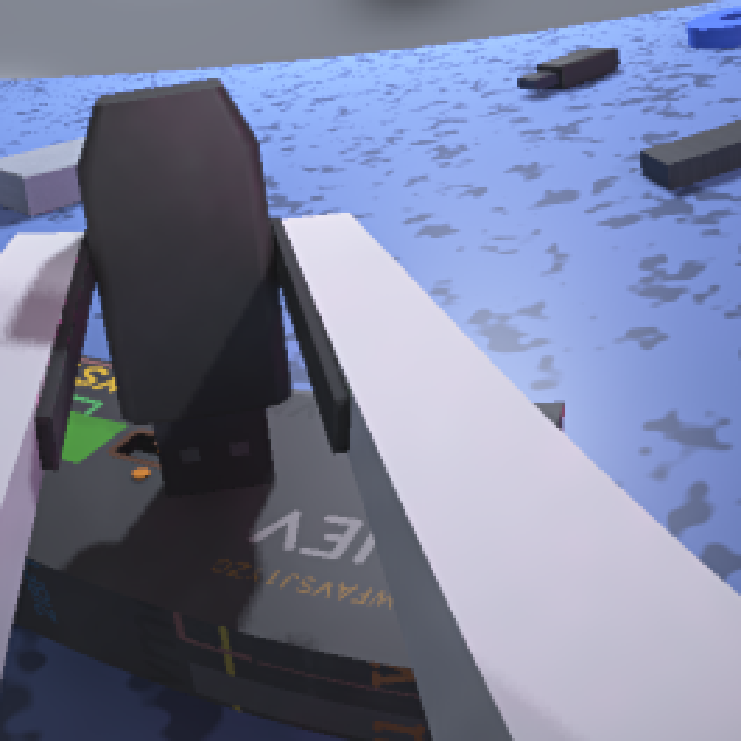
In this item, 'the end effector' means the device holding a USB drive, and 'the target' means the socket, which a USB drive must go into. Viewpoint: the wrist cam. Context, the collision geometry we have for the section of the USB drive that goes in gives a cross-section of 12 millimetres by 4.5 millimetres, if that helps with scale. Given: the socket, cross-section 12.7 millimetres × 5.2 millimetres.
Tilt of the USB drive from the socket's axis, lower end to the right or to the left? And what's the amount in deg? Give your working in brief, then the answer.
Lower end at (220, 480)
30 mm back along its center line: (182, 245)
If it were straight, that would be at (182, 245)
The difference has a component of 0.1 px to the left
At about 9.97 px/mm, that's 0.1 / 9.97 = 0.0 mm
Its back end leans asin(0.0 / 30) = 0° that way
Answer: 0°

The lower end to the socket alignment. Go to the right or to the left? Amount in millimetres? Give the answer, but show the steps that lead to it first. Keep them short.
Lower end at (220, 480), socket at (168, 452)
Gap along the axis ≈ 0.2 mm
Pushed straight in, it lands at (220, 481)
Its miss has a component of 46.3 px to the right
Scale that way ≈ 8.75 px/mm
Offset = 46.3 / 8.75 = 5.3 mm
Answer: left, 5.3 mm

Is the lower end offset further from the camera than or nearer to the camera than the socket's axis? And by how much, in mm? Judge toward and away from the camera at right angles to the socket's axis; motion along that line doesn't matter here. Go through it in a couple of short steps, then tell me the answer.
Lower end at (220, 480), socket at (168, 452)
Gap along the axis ≈ 0.2 mm
Pushed straight in, it lands at (220, 481)
Its miss has a component of 37.6 px nearer to the camera
Scale that way ≈ 4.5 px/mm
Offset = 37.6 / 4.5 = 8.4 mm
Answer: nearer, 8.4 mm

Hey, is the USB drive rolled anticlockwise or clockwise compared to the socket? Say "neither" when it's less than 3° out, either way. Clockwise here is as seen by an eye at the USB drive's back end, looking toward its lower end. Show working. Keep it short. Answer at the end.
Across its lower end, its midline runs from (166, 487) to (274, 472)
Matched to the socket, that would run from (175, 470) to (268, 490)
So it's rolled about 34° anticlockwise
Answer: anticlockwise
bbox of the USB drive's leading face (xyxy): [165, 462, 276, 498]
